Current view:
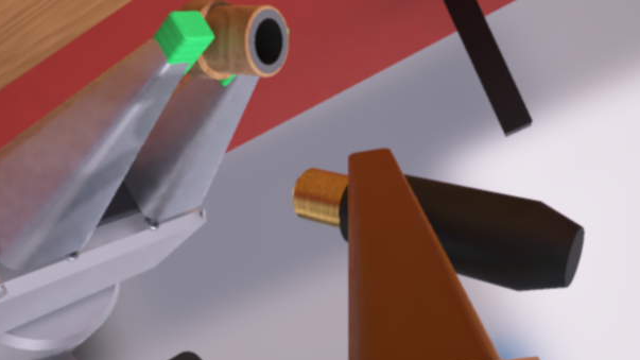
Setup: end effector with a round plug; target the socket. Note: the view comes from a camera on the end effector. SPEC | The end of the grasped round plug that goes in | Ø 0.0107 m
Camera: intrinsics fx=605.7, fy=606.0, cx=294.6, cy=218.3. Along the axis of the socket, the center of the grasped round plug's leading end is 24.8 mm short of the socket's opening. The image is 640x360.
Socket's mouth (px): (268, 41)
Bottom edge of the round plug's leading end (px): (300, 209)
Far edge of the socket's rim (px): (282, 45)
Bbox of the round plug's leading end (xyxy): [291, 174, 313, 209]
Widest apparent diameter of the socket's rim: 47 px
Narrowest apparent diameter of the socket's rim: 28 px
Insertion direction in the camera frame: [-0.80, -0.19, 0.57]
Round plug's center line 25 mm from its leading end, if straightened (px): (412, 214)
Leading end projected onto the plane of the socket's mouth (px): (215, 174)
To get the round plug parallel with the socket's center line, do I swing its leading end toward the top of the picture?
No
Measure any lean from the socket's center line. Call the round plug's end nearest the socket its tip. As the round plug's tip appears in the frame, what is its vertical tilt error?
Tip tilted up
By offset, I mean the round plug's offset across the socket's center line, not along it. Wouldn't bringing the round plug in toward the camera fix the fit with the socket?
No
